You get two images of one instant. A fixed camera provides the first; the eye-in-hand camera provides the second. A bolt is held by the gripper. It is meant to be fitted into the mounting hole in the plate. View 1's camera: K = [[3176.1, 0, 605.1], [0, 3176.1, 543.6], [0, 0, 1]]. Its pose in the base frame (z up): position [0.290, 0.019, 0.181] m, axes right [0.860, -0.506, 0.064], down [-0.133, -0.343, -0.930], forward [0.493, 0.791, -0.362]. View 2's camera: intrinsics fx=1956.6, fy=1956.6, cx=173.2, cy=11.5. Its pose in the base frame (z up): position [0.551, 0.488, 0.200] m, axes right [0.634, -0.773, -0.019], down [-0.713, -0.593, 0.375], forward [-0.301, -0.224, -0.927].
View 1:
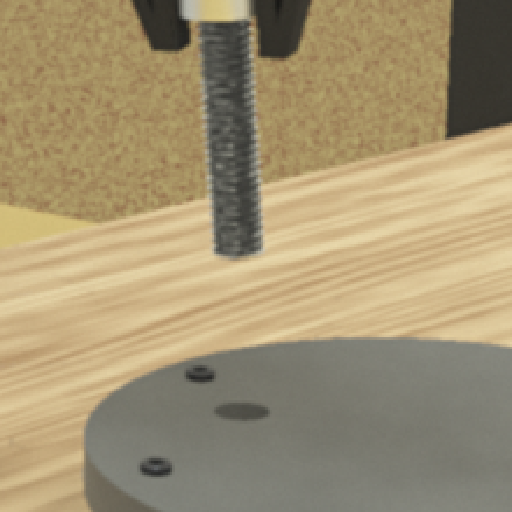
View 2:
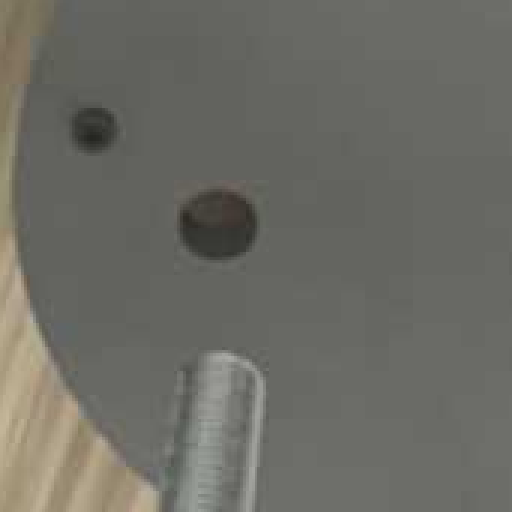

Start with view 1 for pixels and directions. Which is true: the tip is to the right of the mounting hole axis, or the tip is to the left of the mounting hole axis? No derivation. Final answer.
left
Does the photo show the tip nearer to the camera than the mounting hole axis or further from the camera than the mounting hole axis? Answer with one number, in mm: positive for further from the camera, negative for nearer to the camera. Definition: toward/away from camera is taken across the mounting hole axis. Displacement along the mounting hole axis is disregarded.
-2.8
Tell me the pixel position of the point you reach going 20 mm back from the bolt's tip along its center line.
x=230, y=117
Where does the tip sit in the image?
x=238, y=253
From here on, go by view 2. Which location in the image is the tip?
x=221, y=387
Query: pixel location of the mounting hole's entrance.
x=218, y=225
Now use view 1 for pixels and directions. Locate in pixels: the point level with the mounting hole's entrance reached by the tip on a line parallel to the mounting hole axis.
x=234, y=417
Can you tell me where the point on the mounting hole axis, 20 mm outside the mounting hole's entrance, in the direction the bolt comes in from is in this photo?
x=245, y=282
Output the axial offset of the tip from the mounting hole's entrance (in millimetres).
25.1 mm
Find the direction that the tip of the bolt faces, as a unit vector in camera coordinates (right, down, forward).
[0.02, 0.94, 0.35]
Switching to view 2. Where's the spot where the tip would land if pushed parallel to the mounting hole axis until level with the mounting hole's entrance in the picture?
x=220, y=251
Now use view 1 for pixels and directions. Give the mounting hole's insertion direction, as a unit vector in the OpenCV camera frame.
[-0.06, 0.93, 0.36]
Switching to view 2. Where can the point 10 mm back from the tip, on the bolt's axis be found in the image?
x=212, y=453
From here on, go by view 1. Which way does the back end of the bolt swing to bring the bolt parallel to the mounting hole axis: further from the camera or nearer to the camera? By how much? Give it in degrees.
nearer, 1 deg
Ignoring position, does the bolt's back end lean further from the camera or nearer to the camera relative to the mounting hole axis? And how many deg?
further, 1 deg
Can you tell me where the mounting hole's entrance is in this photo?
x=242, y=411
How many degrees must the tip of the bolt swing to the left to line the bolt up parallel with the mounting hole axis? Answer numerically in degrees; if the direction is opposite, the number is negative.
+5
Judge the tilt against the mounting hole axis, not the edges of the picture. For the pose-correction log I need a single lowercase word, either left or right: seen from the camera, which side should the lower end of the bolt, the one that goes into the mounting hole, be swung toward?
left
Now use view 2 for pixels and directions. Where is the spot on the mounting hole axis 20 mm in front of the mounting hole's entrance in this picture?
x=218, y=328
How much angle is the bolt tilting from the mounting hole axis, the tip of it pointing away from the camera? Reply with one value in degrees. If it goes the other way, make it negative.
-1
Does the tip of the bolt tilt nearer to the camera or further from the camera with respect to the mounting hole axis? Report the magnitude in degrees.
nearer, 1 deg
